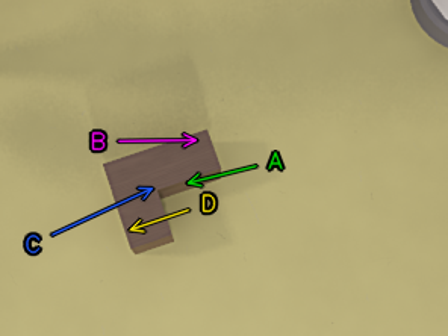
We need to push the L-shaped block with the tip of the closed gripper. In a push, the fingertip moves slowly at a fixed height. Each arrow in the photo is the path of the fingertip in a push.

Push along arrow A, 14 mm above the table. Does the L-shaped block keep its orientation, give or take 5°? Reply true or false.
true
